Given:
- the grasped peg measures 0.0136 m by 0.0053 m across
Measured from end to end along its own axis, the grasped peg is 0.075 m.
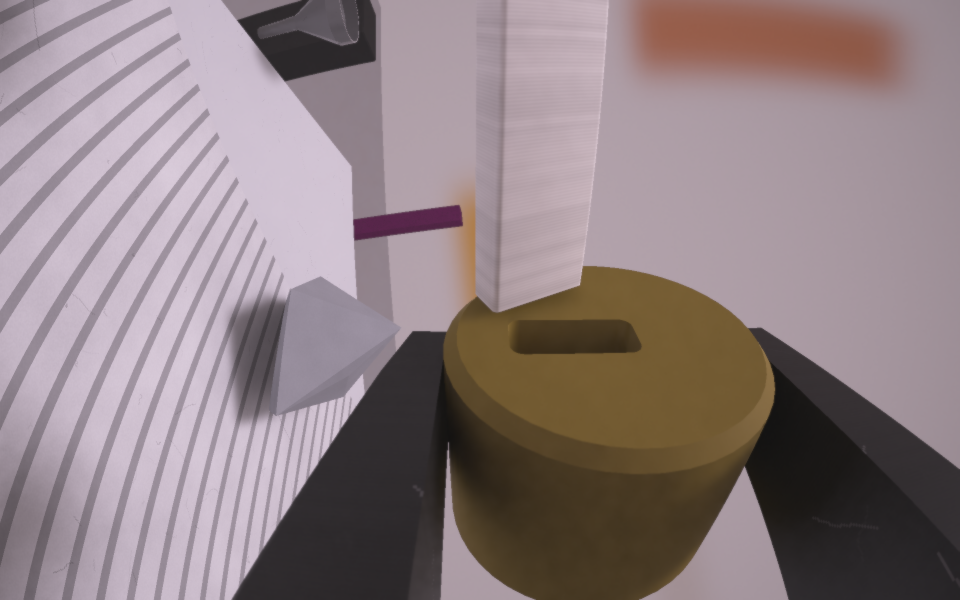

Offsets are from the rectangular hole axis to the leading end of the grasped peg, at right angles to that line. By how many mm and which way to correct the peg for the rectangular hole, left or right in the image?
6 mm right
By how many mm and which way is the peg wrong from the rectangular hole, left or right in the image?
6 mm left
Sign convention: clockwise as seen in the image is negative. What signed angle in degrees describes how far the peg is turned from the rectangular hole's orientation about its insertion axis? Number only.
29
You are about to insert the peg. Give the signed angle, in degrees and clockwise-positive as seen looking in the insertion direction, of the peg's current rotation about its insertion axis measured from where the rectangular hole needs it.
-29°
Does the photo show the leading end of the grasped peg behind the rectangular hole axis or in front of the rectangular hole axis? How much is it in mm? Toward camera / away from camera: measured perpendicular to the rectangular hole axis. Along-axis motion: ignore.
behind, 8 mm
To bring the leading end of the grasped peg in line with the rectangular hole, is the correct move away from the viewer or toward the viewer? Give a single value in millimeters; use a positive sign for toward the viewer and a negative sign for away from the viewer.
8
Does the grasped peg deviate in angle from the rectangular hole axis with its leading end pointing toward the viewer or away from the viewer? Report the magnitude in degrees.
away, 5°
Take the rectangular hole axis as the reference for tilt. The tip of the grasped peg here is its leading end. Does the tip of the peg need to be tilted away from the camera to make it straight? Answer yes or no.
no
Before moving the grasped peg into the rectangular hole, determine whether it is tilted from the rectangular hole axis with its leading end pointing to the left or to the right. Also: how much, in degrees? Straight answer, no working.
left, 1°
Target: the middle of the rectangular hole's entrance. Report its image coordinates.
(574,335)
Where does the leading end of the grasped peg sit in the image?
(529,288)
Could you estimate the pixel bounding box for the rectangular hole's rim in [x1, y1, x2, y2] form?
[507, 319, 645, 354]
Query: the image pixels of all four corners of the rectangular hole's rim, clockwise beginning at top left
(507,320), (628,319), (645,352), (510,354)
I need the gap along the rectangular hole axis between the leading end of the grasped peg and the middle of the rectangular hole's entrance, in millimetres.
2 mm
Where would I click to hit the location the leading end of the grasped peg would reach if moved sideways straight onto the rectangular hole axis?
(576,322)
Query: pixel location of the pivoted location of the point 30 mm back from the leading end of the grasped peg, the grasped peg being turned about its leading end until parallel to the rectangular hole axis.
(538,46)
